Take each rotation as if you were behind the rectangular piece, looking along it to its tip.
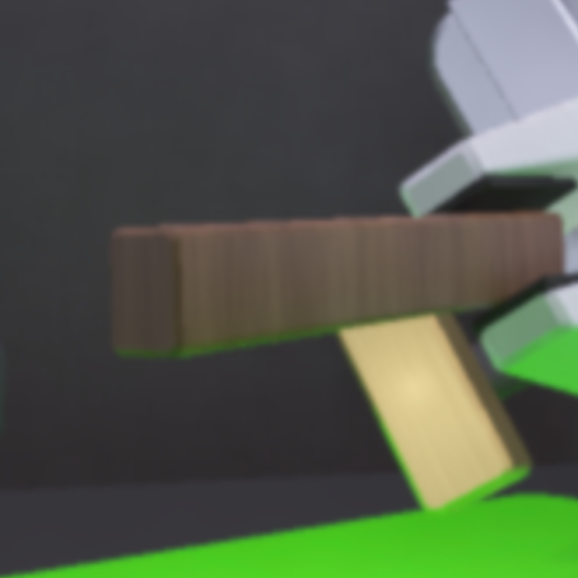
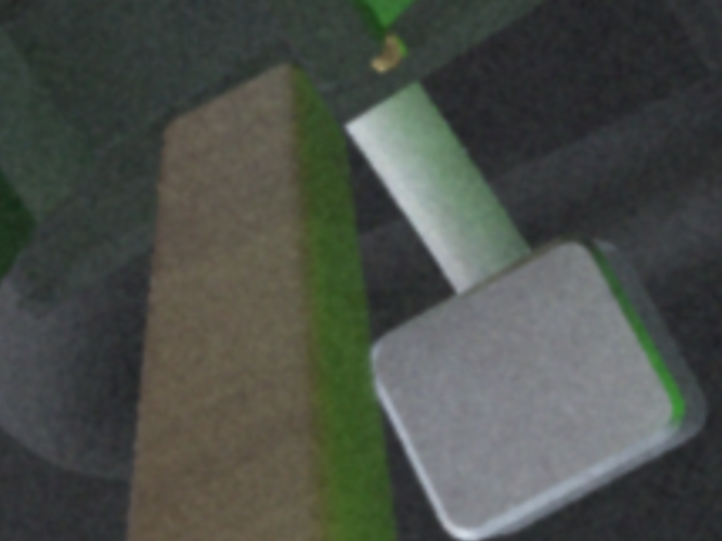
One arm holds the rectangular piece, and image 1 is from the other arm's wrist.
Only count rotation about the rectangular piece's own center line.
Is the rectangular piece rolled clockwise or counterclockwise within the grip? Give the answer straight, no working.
Counterclockwise
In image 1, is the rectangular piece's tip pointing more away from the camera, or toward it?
Toward
